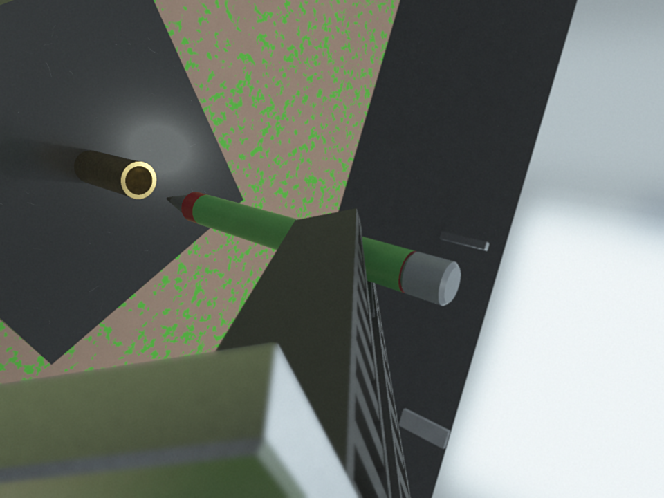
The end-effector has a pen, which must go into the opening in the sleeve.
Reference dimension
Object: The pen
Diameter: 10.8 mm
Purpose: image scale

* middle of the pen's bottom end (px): (167, 198)
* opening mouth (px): (139, 180)
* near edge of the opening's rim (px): (125, 176)
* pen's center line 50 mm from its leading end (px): (260, 226)
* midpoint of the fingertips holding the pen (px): (336, 247)
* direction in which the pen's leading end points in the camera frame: [-0.79, -0.23, 0.56]
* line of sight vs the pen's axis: 35°
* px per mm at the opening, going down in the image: 2.6
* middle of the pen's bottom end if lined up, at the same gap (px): (160, 186)
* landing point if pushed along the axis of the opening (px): (146, 192)
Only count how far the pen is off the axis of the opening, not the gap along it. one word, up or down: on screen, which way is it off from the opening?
down
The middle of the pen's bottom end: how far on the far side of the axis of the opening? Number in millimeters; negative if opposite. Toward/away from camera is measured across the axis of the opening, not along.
4.4
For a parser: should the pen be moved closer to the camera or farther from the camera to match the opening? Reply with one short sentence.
It should be moved closer to the camera.
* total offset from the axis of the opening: 5.7 mm
